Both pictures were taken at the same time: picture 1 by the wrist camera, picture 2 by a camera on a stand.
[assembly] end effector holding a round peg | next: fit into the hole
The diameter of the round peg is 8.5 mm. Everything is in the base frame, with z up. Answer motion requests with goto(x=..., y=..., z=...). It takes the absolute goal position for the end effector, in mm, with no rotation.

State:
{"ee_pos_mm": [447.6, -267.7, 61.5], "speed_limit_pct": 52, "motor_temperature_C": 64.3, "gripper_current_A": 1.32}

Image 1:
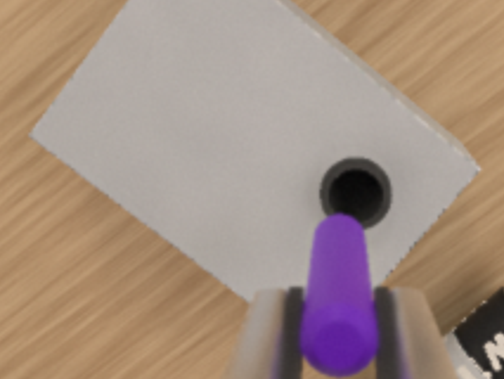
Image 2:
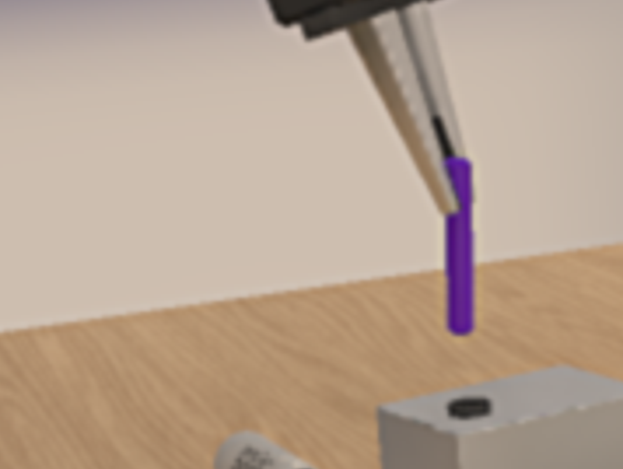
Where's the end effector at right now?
[447.6, -267.7, 61.5]
